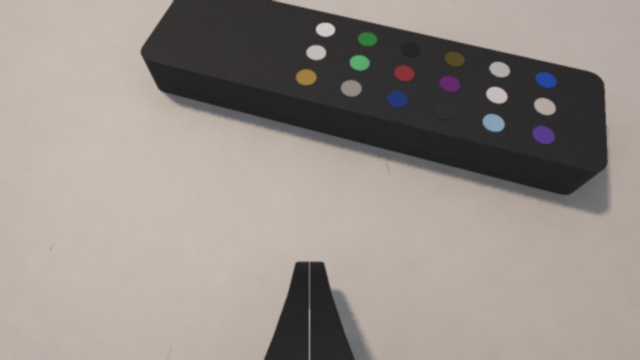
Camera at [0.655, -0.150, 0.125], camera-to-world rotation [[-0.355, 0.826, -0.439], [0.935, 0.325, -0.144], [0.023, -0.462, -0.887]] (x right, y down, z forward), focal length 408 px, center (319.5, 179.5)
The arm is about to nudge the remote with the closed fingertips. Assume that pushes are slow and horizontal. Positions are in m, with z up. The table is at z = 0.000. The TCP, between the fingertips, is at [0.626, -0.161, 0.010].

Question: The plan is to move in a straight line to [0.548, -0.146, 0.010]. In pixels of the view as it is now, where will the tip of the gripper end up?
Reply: [426, 85]

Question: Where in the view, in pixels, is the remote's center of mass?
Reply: [367, 82]

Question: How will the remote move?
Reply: It slides, and turns counterclockwise by about 20° (seen from above).

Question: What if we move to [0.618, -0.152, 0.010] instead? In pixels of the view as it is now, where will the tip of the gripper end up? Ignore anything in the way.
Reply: [346, 254]

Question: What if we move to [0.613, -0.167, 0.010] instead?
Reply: [307, 221]

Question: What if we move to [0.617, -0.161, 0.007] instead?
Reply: [320, 243]
